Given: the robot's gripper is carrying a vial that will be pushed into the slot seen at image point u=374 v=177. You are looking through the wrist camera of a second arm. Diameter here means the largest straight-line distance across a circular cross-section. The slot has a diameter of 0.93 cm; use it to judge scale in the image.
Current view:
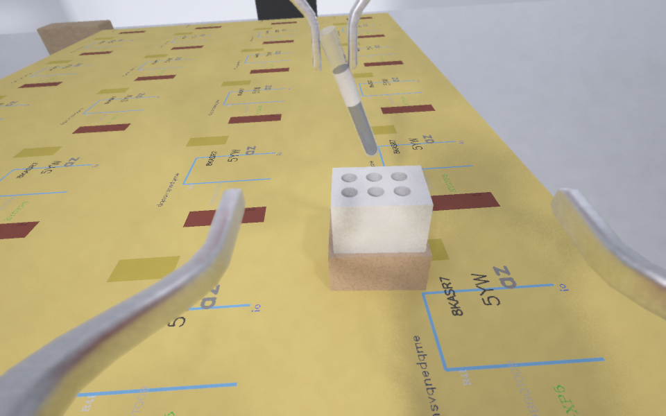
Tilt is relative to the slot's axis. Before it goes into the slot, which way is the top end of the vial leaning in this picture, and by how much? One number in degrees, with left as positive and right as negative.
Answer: 17.4°
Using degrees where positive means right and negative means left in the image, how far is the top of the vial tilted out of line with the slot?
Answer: -17.4°
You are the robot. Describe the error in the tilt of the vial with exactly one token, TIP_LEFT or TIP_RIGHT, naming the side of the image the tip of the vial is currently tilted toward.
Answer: TIP_RIGHT
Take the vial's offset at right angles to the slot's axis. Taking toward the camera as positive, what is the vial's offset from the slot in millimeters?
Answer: -6 mm
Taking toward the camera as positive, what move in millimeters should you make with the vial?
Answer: 6 mm
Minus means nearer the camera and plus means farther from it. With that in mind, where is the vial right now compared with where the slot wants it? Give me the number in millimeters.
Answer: +6 mm
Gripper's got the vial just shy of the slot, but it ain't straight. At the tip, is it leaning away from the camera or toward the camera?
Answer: Away
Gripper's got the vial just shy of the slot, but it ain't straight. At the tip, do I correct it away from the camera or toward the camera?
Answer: Toward
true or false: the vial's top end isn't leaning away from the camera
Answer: true
